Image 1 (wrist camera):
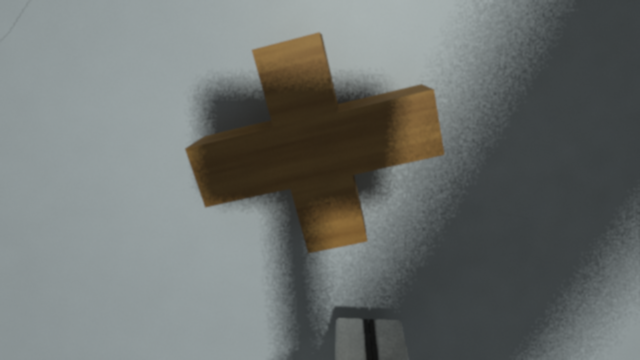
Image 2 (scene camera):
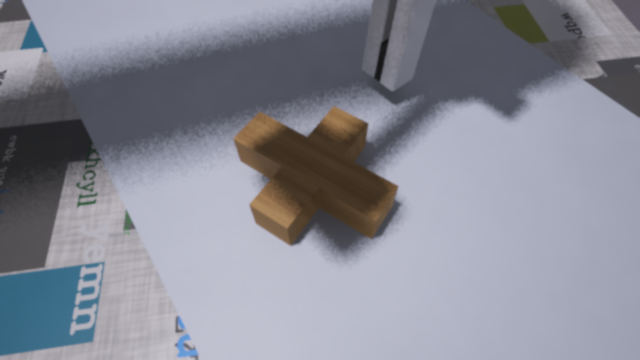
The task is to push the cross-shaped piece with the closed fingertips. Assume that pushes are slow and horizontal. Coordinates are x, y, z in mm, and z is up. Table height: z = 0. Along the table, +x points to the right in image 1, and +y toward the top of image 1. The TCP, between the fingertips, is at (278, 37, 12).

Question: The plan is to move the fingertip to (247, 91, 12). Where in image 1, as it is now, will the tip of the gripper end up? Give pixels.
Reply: (279, 195)

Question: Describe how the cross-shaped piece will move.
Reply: It slides, and turns clockwise by about 25° (seen from above).

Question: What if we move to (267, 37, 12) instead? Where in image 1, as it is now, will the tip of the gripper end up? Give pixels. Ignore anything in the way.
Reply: (338, 336)
